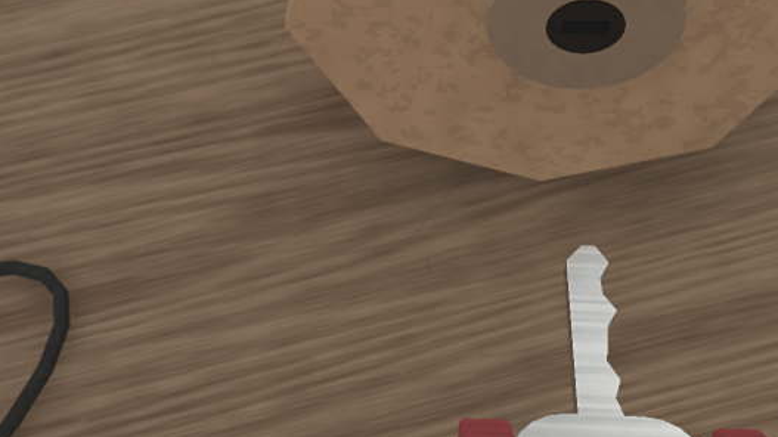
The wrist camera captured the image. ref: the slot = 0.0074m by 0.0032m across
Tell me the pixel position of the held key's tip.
(586, 251)
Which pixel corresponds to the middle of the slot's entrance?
(585, 27)
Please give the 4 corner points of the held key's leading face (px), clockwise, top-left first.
(581, 245), (595, 246), (592, 257), (578, 256)
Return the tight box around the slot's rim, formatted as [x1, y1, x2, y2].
[561, 19, 610, 34]
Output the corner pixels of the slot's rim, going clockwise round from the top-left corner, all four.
(563, 19), (610, 20), (607, 34), (561, 33)
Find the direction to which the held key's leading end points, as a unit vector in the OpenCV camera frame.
[0.01, -0.81, 0.59]
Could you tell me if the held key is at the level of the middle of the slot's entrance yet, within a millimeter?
No
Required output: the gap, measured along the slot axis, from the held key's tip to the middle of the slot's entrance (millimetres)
40 mm
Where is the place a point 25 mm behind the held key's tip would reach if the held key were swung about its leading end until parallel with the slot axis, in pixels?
(589, 414)
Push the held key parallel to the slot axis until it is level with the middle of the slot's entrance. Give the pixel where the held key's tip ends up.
(582, 36)
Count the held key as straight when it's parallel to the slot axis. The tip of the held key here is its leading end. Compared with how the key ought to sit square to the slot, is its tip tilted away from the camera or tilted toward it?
Away from the camera
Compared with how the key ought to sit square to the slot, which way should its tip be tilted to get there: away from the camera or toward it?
Toward it
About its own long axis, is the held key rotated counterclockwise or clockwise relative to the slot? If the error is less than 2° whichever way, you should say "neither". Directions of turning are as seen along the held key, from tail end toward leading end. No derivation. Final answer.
Clockwise
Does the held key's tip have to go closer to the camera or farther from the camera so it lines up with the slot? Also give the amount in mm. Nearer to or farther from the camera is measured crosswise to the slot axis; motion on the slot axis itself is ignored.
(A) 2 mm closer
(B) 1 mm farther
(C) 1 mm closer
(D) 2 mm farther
A
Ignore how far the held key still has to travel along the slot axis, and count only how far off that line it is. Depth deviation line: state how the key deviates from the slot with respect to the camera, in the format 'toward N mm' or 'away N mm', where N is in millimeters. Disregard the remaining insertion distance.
away 2 mm
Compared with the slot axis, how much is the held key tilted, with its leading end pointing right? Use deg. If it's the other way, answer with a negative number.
-3.3
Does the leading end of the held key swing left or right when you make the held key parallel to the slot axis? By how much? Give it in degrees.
Right, 3.3°
